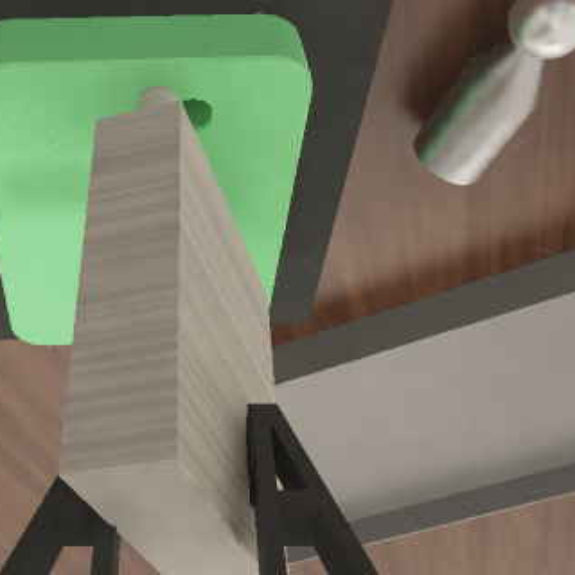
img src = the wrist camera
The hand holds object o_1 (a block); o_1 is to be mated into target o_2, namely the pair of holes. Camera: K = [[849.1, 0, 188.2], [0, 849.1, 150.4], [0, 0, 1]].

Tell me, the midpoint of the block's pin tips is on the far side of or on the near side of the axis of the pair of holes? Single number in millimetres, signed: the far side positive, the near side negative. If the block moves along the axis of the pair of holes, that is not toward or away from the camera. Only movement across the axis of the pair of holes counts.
-7.4

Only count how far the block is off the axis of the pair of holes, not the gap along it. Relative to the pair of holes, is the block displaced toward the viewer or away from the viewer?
Toward the viewer

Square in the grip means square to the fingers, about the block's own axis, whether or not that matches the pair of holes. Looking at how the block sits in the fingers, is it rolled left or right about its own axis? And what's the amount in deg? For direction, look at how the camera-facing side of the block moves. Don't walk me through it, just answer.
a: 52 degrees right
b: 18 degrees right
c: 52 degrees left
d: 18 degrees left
d

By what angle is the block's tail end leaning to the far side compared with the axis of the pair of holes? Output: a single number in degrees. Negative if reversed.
0

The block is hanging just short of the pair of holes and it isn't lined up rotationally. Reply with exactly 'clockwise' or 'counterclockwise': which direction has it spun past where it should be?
counterclockwise

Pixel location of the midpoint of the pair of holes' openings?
[187, 187]

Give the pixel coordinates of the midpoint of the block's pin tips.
[191, 170]

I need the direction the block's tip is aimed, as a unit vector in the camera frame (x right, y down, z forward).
[0.00, -0.72, 0.69]

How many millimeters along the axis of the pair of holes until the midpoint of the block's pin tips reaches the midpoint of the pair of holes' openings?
1.5 mm

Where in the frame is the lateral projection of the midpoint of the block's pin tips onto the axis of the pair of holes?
[188, 191]

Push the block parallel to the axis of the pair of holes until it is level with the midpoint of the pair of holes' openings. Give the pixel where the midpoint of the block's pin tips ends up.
[191, 165]

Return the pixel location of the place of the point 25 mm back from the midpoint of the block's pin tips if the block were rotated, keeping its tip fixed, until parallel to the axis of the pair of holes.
[202, 259]
